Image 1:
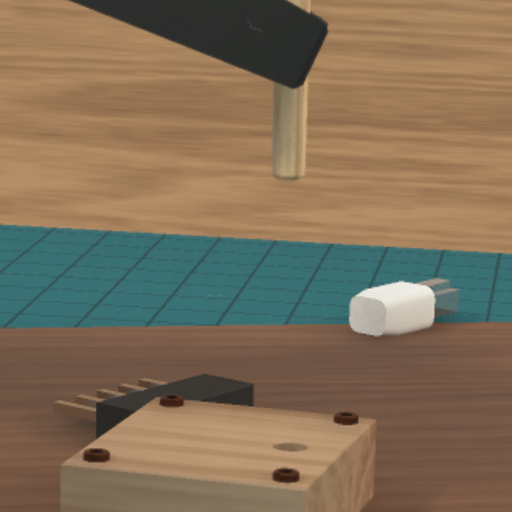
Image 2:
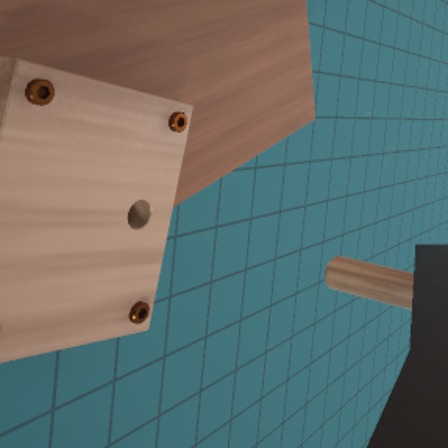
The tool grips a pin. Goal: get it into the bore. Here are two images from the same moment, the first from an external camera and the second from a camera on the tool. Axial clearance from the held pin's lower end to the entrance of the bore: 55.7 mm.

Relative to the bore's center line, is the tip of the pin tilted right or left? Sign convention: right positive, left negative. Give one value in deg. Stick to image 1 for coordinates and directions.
0

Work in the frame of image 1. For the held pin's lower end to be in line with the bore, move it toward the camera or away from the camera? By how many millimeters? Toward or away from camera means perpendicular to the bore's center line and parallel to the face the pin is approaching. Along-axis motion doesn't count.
away, 1 mm
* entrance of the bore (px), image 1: (290, 446)
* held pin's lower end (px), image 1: (287, 179)
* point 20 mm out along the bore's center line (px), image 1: (293, 352)
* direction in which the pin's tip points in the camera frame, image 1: [-0.04, 0.95, 0.29]
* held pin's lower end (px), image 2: (330, 270)
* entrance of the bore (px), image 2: (140, 214)
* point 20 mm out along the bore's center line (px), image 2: (203, 229)
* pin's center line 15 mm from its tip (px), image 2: (395, 287)
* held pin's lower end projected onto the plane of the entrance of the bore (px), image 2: (132, 222)
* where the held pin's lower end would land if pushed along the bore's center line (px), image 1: (279, 447)
